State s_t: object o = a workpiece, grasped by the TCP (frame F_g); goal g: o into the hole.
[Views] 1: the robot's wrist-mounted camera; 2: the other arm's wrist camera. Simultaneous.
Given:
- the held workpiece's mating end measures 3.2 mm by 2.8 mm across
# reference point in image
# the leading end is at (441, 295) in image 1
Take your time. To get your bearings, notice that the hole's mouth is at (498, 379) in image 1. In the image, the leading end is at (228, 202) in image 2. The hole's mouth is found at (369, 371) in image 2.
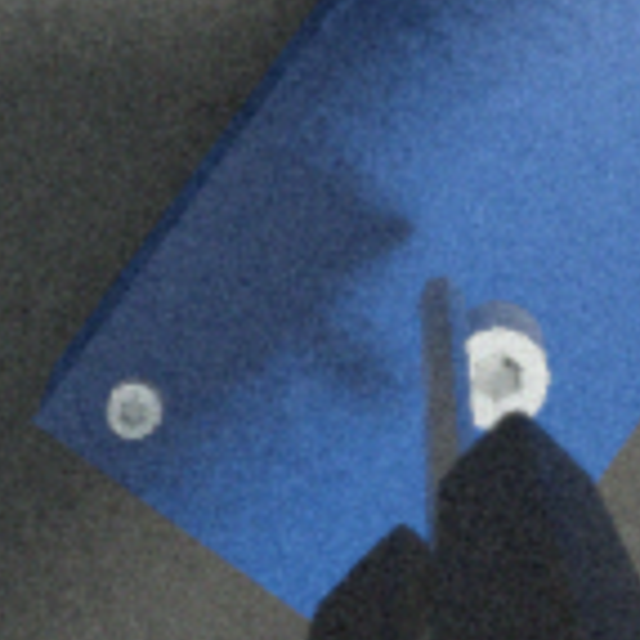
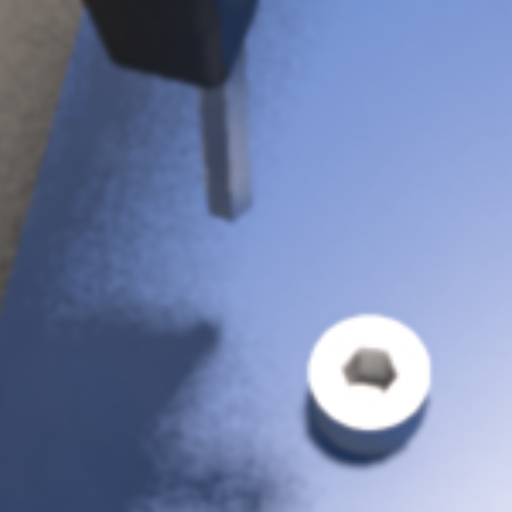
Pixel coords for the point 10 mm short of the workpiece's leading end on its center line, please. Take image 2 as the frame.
(223, 114)

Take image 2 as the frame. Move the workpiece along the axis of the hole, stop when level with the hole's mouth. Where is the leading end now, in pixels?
(235, 268)

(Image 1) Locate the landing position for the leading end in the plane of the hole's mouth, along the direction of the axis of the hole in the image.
(440, 235)

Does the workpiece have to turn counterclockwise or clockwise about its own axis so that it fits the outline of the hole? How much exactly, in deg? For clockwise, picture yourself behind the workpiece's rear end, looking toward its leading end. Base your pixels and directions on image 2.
9° counterclockwise

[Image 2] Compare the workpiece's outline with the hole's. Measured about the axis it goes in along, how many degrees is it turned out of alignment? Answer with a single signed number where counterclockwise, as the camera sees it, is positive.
-9 degrees

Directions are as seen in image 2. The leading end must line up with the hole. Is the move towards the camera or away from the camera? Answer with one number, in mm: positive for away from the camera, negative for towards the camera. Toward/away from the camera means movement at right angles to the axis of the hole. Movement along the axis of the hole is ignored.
-8.0

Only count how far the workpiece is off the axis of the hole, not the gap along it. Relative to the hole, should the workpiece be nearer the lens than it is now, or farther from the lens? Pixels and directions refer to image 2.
Nearer

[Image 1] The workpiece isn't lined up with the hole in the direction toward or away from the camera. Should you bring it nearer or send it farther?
Farther

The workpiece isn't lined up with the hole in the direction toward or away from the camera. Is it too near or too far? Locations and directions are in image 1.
Too near

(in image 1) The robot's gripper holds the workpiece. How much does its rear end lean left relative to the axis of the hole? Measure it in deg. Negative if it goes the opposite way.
-1
